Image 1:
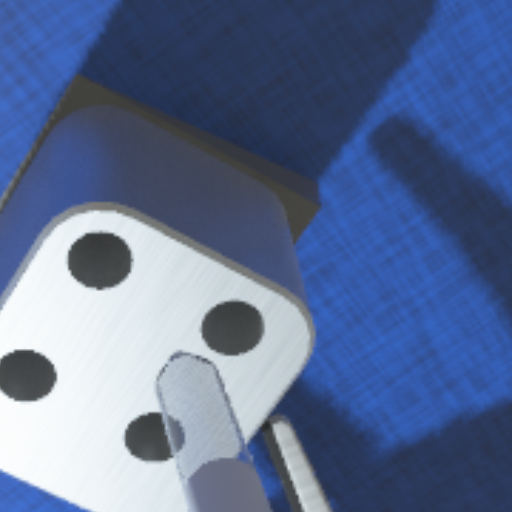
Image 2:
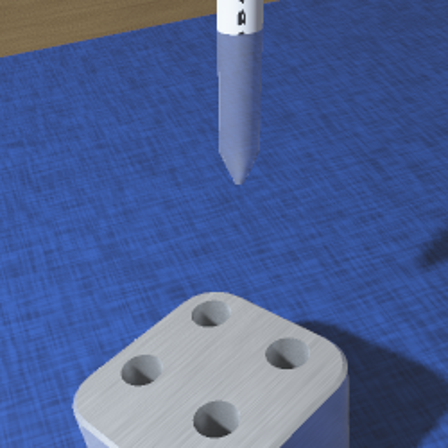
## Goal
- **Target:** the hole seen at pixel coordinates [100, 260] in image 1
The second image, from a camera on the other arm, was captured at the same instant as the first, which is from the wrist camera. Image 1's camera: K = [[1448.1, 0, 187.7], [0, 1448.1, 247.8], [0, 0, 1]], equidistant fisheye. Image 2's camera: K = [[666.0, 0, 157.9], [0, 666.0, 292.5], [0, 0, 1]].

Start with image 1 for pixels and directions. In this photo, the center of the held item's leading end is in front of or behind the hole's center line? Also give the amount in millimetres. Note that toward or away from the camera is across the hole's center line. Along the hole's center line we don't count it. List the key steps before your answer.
Image 1: tip at (179, 357), hole at (100, 260)
Image 2: tip at (239, 182), hole at (211, 313)
Let g be the gap along the axis, d the offset away from image 1's camera, and s the offset to the right in image 1
s ≈ 11.7 mm
In image 1 it looks 13.8 mm out along the axis: 0.47 g + 0.88 d - 0.05 s = 13.8
In image 2 it looks 29.8 mm out along the axis: 0.76 g - 0.62 d - 0.2 s = 29.8
Solving: g = 38.7 mm, d = -4.3 mm
So: 4.3 mm in front
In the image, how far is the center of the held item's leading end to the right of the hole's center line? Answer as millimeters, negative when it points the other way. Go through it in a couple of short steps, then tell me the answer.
Tip at (179, 357), hole at (100, 260)
Gap along the axis ≈ 38.9 mm
Pushed straight in, it lands at (169, 235)
Its miss has a component of 69.8 px to the right
Scale that way ≈ 5.95 px/mm
Offset = 69.8 / 5.95 = 11.7 mm
So: 11.7
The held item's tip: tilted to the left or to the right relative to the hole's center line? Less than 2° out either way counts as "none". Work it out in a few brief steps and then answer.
Tip at (179, 357)
30 mm back along its center line: (214, 466)
If it were straight, that would be at (189, 481)
The difference has a component of 25.0 px to the right
At about 7.93 px/mm, that's 25.0 / 7.93 = 3.2 mm
Its back end leans asin(3.2 / 30) = 6° that way, so its tip points to the left
So: Left
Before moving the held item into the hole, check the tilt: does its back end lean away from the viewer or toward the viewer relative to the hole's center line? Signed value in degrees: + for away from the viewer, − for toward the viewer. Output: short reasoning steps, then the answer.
If it were straight, the held item would be seen about 32° from end-on
It's seen about 29° from end-on
Its back end leans 32 - 29 = 3° toward the viewer, so its tip points away from the viewer
So: -3
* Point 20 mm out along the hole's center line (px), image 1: (99, 320)
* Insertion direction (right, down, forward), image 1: [-0.05, -0.46, 0.89]
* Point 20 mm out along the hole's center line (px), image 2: (200, 256)
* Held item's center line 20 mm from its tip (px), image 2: (239, 102)
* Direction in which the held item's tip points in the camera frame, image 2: [0.07, 0.80, 0.59]
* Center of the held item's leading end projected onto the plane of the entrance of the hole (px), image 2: (255, 304)
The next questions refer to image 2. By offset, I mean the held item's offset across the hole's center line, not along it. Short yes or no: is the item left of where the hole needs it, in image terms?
No
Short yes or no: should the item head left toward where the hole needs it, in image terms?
Yes
